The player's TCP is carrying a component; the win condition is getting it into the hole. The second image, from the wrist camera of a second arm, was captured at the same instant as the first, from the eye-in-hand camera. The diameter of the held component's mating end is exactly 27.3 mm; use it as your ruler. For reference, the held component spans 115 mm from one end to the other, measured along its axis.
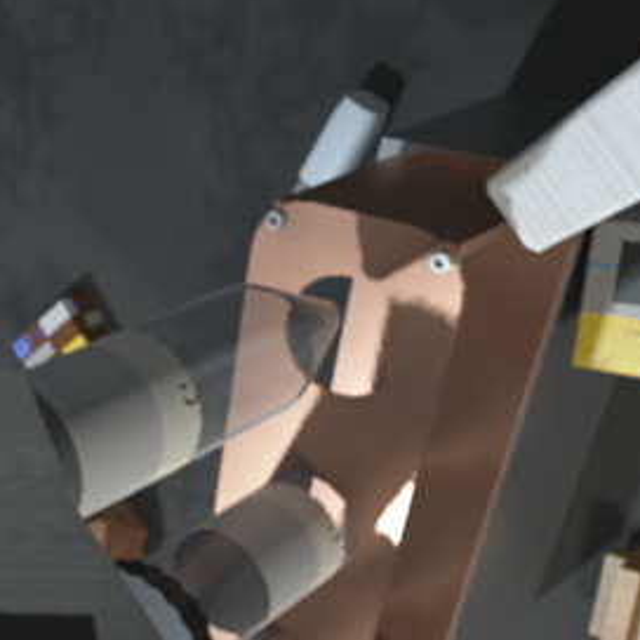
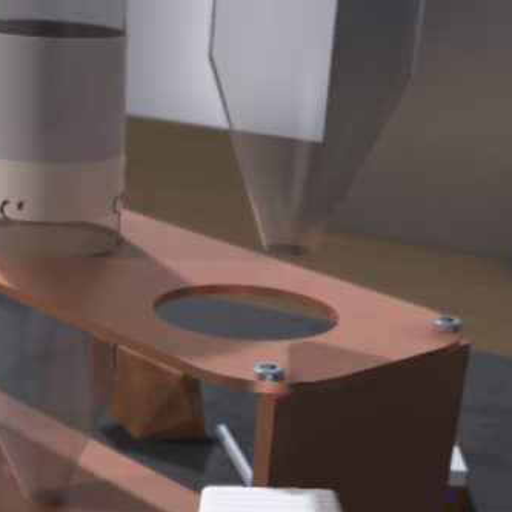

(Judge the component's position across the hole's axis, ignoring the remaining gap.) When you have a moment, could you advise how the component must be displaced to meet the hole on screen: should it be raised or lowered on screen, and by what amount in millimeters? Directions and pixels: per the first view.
Lowered, 6 mm
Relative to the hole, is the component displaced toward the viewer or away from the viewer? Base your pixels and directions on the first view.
Toward the viewer
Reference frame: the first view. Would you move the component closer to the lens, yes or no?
No
